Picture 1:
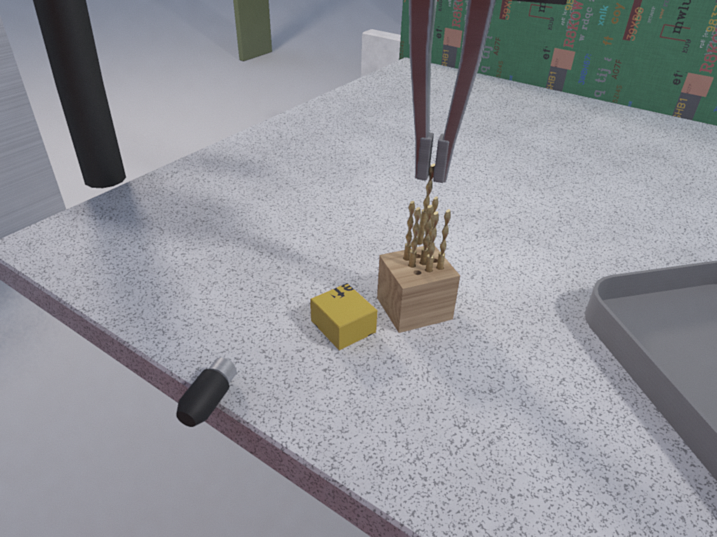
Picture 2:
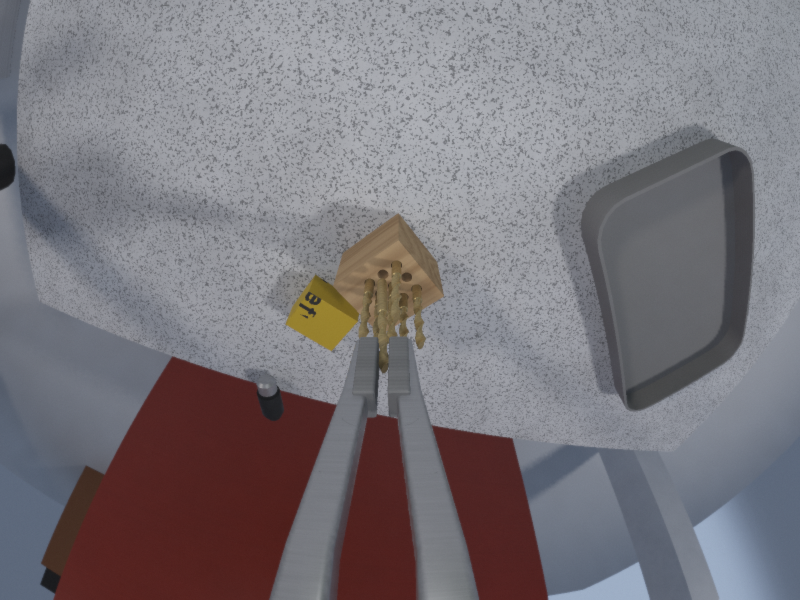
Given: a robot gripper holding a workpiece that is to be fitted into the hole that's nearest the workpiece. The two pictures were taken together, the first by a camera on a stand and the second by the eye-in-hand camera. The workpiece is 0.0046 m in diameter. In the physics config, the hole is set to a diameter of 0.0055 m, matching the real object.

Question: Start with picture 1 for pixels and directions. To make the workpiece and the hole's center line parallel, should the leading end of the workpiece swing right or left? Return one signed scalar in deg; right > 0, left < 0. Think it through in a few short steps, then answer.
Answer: Leading end at (419, 243)
50 mm back along its center line: (430, 179)
If it were straight, that would be at (426, 178)
The difference has a component of 4.1 px right
At about 1.58 px/mm, that's 4.1 / 1.58 = 2.6 mm
Its rear end leans asin(2.6 / 50) = 3° that way, so its leading end points left
Final answer: 3

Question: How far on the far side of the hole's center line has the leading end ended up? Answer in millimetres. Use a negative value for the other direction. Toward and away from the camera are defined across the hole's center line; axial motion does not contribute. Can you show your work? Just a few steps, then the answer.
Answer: Picture 1: leading end at (419, 243), hole at (417, 256)
Picture 2: leading end at (381, 282), hole at (382, 274)
Let g be the gap along the axis, d the offset away from picture 1's camera, and s the offset to the right in picture 1
s ≈ 0.0 mm
In picture 1 it looks 8.7 mm out along the axis: 0.82 g + 0.58 d = 8.7
In picture 2 it looks 3.7 mm out along the axis: 0.48 g - 0.85 d - 0.19 s = 3.7
Solving: g = 9.8 mm, d = 1.2 mm
Final answer: 1.2
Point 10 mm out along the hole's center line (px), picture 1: (419, 244)
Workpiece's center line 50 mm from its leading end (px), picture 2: (384, 350)
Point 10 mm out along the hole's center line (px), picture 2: (382, 284)
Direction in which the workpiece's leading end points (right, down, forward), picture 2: [-0.06, -0.53, 0.84]
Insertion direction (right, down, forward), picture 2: [-0.01, -0.54, 0.84]
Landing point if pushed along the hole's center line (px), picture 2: (382, 272)
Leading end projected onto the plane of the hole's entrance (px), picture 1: (418, 255)
